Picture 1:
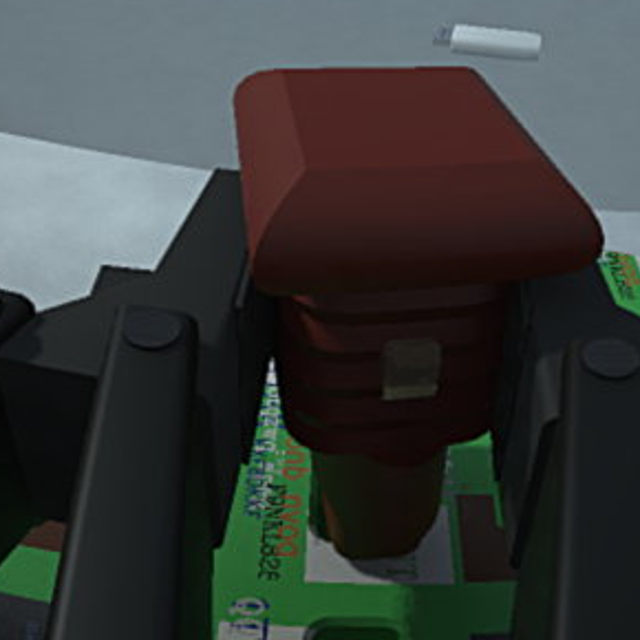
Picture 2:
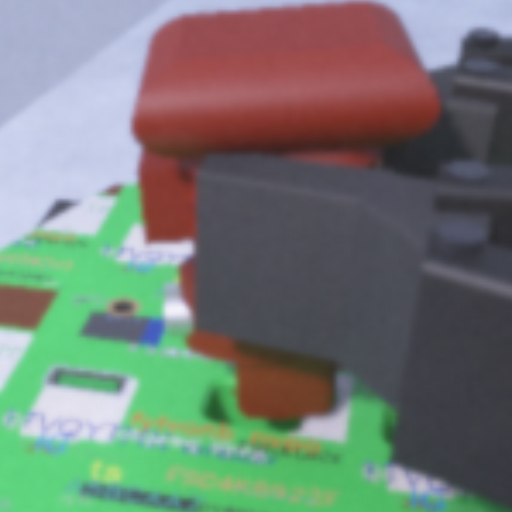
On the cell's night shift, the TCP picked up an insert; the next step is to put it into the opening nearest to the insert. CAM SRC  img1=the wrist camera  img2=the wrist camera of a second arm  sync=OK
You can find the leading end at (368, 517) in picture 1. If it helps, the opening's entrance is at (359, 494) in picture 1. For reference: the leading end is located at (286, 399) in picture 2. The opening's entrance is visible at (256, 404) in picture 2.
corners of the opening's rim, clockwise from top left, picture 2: (214, 378), (309, 390), (301, 431), (201, 417)

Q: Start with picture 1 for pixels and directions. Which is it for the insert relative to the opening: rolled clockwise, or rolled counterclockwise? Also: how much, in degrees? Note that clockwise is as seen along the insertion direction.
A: counterclockwise, 10°
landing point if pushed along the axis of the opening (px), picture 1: (368, 521)
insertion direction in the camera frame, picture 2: [0.00, 0.80, 0.60]
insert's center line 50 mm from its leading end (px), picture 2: (278, 77)

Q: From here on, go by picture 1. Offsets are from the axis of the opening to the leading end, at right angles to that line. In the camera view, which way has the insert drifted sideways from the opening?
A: To the right

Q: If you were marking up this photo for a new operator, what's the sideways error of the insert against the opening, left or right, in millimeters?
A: Right, 1.4 mm

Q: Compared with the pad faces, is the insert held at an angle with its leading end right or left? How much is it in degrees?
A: 0°

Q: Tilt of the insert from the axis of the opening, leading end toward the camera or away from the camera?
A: toward
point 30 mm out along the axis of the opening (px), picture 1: (369, 327)
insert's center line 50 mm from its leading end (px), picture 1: (392, 168)

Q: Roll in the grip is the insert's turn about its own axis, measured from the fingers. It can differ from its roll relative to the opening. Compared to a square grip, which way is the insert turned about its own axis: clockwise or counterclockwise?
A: counterclockwise
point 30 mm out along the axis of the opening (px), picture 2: (268, 230)
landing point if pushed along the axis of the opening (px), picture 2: (285, 403)

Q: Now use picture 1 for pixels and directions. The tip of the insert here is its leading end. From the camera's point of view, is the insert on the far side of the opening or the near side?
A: The near side
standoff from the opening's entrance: 0.9 mm

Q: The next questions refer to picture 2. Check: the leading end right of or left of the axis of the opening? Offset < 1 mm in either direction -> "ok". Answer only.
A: right

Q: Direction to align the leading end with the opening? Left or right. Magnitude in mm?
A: left, 4.5 mm
